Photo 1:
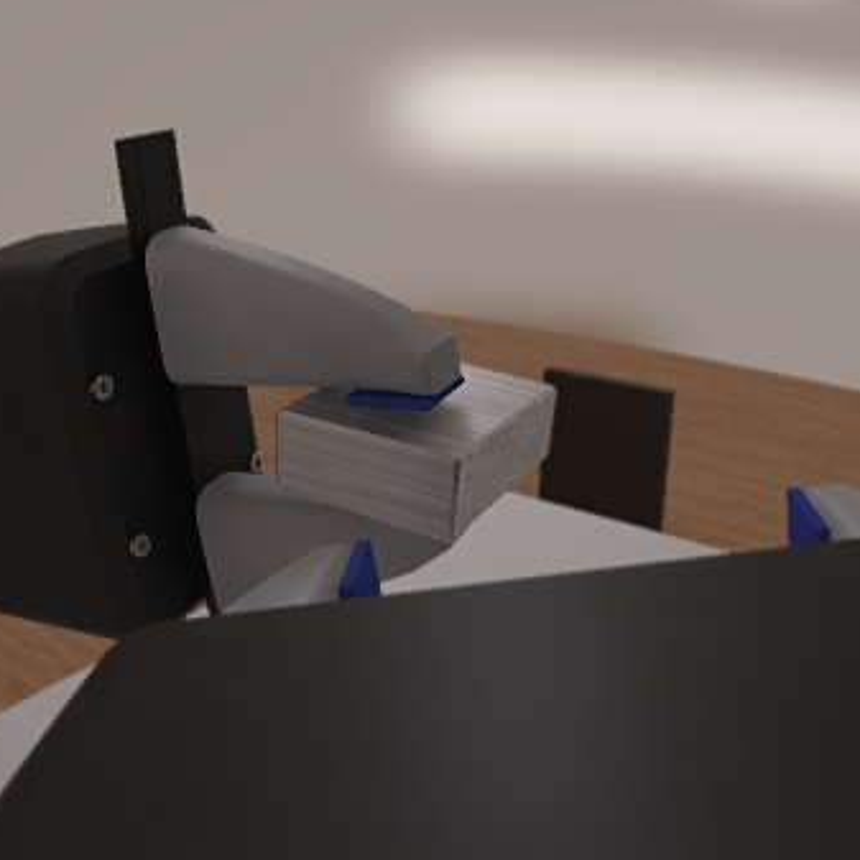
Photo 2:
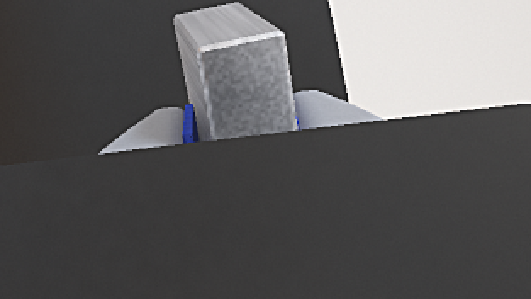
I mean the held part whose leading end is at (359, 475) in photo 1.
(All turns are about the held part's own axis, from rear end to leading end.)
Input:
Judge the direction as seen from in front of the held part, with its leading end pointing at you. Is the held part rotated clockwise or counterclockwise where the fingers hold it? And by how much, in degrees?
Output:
clockwise, 10°
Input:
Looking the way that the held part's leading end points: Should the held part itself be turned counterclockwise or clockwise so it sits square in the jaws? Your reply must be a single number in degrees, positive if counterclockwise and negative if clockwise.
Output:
-10
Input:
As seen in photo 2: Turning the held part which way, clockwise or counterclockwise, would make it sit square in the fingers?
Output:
clockwise
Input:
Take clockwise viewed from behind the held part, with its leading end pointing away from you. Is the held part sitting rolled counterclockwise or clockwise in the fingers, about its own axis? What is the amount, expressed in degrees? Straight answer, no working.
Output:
counterclockwise, 10°
